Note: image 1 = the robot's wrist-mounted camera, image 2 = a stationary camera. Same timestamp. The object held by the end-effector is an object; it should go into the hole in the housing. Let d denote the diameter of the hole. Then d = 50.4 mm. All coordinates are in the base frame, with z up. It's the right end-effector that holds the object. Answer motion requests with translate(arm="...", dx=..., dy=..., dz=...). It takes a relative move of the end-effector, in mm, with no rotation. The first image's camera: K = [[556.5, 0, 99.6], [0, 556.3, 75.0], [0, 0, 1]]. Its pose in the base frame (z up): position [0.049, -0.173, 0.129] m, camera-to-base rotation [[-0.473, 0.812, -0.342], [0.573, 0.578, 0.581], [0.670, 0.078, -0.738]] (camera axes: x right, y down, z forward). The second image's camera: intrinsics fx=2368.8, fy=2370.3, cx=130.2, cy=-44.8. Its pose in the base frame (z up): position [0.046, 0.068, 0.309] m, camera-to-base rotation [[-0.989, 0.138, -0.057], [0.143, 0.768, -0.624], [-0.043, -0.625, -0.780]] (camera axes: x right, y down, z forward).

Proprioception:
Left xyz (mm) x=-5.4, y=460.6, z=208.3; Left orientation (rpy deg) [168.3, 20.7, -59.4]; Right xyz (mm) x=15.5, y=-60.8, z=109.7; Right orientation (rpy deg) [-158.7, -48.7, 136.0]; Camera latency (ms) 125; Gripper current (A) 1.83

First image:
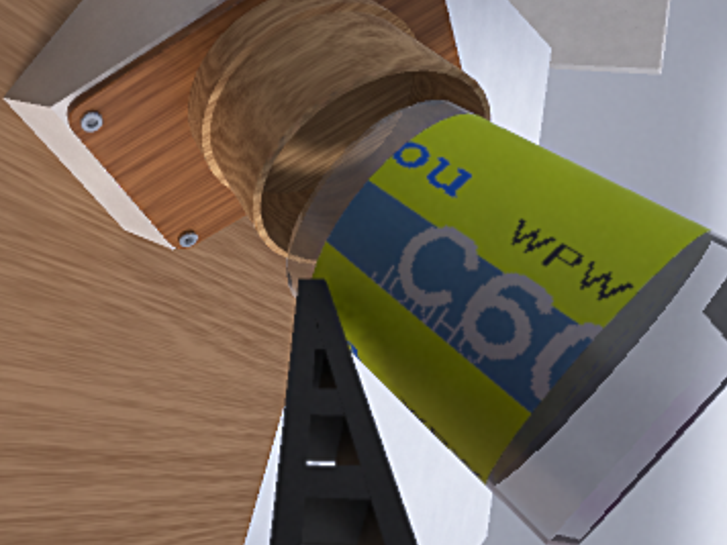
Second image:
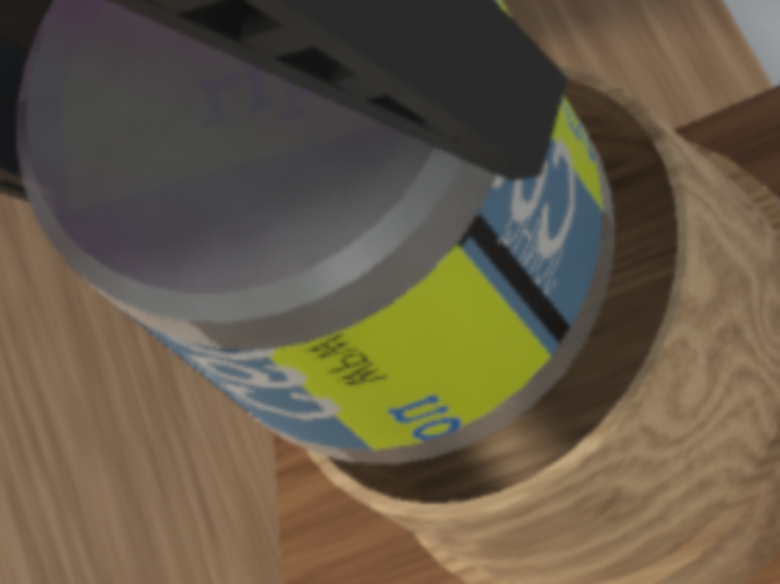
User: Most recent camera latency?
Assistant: 125 ms
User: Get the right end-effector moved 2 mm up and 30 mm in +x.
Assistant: translate(arm="right", dx=30.0, dy=0.0, dz=2.0)
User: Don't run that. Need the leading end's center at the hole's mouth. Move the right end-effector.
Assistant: translate(arm="right", dx=-7.1, dy=3.1, dz=-2.5)
